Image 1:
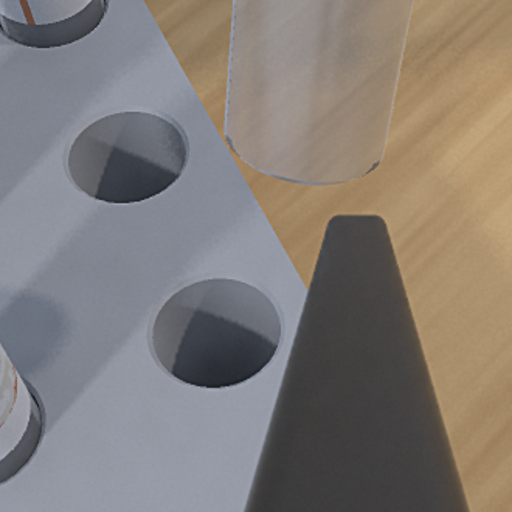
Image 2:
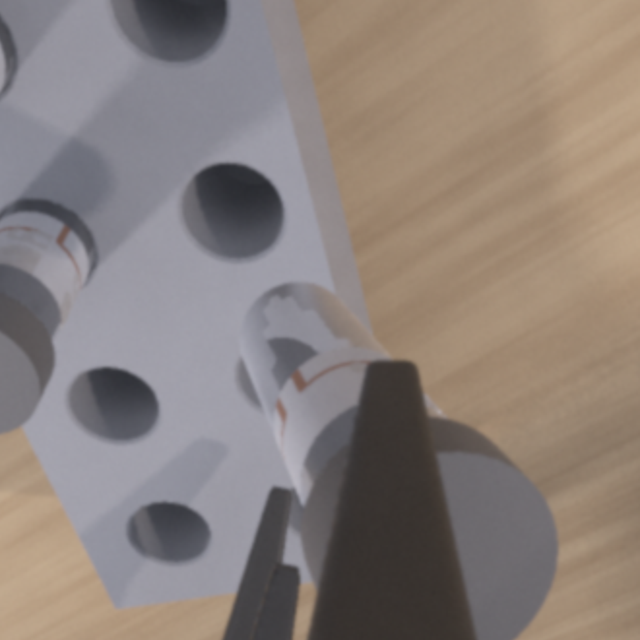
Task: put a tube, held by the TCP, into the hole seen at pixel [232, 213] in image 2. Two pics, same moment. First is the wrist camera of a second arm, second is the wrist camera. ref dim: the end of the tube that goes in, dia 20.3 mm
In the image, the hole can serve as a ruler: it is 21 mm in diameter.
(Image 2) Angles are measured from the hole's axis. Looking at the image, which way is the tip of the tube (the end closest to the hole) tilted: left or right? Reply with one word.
left

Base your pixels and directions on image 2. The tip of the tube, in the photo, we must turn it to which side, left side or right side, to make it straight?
right

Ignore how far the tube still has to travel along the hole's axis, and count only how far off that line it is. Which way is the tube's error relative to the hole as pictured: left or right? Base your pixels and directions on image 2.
Right

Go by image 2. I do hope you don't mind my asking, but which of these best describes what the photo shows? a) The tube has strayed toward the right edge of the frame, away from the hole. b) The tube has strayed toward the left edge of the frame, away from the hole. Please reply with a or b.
a

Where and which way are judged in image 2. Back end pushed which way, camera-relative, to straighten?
Away from the camera.

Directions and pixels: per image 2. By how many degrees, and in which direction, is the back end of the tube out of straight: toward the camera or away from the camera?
19°, toward the camera

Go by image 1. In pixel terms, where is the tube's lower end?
[304, 145]

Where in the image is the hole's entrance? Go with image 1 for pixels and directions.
[216, 329]

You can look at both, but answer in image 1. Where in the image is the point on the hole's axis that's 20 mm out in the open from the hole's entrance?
[198, 254]

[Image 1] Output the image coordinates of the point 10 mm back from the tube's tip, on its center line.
[314, 69]

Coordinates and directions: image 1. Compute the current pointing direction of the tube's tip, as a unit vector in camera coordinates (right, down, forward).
[-0.16, 0.69, 0.71]

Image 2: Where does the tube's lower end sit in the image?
[297, 338]

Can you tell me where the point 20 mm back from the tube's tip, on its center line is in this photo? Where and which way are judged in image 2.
[317, 370]

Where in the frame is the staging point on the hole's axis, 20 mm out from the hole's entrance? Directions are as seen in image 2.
[220, 258]

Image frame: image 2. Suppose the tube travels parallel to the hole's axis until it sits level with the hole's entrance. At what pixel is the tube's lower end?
[311, 232]

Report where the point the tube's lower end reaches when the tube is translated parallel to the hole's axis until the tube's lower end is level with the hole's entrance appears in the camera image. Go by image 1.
[317, 327]
